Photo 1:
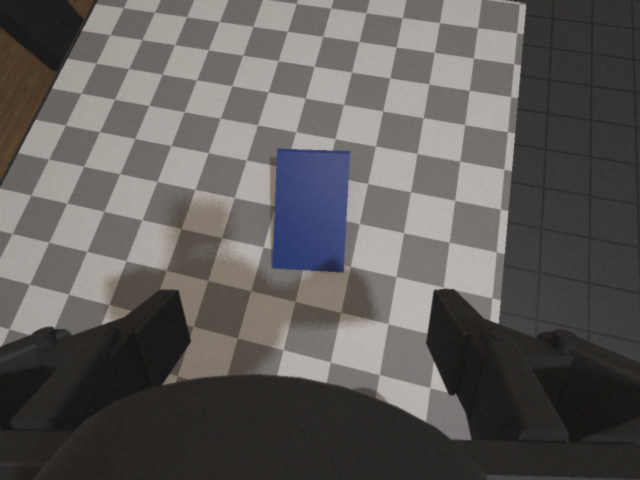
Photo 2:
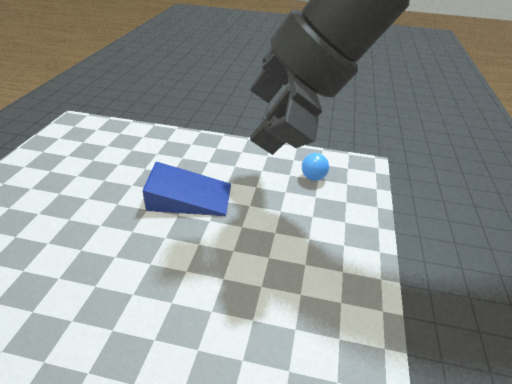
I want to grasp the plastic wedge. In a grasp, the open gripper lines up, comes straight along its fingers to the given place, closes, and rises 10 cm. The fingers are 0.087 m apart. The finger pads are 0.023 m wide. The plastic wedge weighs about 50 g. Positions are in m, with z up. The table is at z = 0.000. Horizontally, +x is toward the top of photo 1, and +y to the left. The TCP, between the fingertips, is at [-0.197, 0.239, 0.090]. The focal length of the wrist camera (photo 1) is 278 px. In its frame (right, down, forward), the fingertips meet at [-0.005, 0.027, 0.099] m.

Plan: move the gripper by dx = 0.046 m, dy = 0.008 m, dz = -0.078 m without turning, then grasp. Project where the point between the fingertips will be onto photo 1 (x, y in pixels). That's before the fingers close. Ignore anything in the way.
[305, 241]

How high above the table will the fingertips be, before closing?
0.012 m

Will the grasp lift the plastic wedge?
No

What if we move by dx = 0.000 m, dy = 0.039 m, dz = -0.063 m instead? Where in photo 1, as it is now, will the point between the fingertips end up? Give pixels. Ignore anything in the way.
[249, 312]

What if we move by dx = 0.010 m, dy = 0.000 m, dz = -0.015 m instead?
[308, 291]

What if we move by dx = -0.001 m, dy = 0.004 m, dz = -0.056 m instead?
[306, 314]

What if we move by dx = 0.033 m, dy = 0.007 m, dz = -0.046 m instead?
[301, 251]
